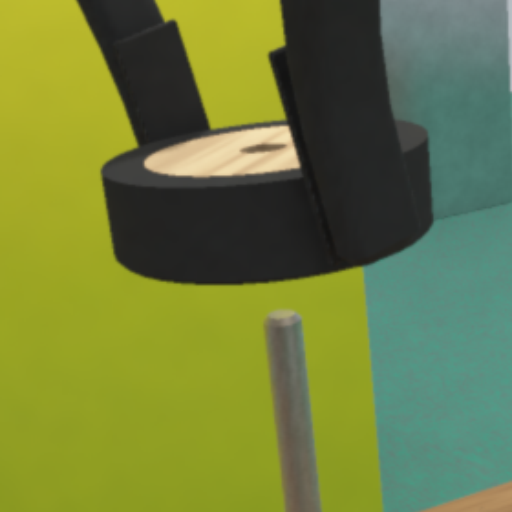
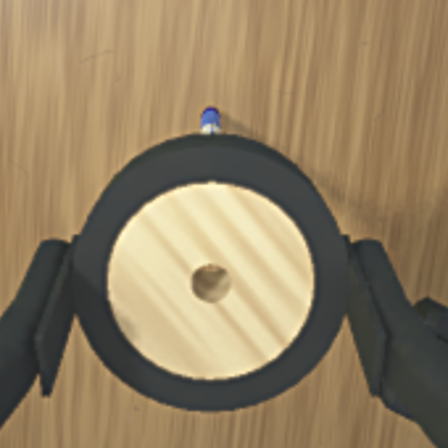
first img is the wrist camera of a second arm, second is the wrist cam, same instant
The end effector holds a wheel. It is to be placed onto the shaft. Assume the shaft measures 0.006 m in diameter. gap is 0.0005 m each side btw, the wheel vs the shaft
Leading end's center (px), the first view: (272, 236)
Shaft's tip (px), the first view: (281, 314)
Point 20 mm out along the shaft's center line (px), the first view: (267, 186)
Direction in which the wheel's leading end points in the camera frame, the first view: [0.11, 0.94, 0.33]
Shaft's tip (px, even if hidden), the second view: (210, 232)
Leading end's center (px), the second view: (210, 254)
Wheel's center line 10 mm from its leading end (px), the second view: (210, 275)
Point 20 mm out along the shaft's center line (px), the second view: (210, 270)
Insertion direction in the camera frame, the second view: [0.00, -0.14, 0.99]
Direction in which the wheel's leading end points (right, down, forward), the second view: [0.00, -0.14, 0.99]
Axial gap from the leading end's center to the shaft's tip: 12.3 mm
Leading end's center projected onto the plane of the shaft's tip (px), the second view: (210, 232)
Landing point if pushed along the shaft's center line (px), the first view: (281, 314)
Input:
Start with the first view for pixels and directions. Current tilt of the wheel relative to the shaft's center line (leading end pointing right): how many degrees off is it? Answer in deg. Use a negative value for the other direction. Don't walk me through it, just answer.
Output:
0
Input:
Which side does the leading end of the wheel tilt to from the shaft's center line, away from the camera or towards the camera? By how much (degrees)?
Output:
0°
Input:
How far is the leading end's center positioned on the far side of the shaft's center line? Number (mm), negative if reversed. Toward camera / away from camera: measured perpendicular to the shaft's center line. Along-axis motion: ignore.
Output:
0.0
